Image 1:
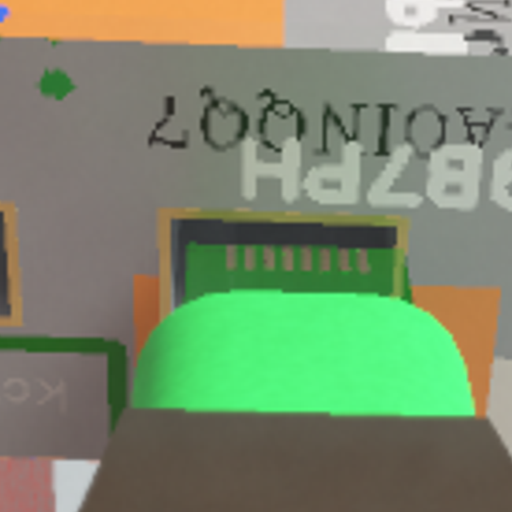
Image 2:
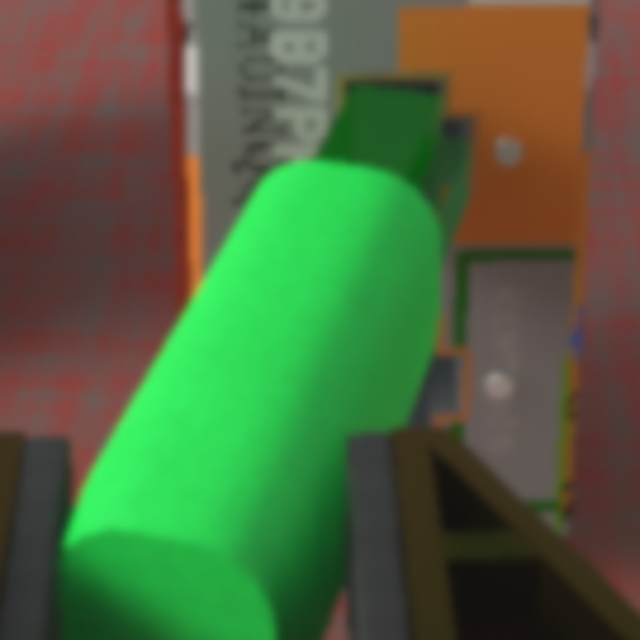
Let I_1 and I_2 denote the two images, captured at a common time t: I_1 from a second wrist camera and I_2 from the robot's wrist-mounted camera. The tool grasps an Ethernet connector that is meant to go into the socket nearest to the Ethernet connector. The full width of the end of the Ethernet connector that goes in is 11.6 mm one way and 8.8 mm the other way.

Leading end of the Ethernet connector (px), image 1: (294, 302)
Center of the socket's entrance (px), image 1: (282, 275)
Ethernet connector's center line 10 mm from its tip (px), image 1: (297, 374)
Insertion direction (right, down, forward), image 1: [0.00, -0.69, 0.72]
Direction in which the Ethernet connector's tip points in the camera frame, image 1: [-0.04, -0.45, 0.89]
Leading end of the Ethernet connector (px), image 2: (397, 158)
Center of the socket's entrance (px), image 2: (392, 152)
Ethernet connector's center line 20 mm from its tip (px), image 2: (327, 306)
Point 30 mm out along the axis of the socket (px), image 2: (423, 405)
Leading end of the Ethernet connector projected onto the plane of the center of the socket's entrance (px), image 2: (395, 143)
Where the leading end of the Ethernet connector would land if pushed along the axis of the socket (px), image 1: (295, 279)
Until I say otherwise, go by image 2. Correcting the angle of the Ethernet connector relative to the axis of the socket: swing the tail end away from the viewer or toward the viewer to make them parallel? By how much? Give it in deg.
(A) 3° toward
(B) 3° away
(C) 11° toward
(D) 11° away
B
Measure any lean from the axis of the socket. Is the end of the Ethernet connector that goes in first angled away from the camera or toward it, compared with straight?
away
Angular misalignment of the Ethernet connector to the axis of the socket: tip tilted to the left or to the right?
Right
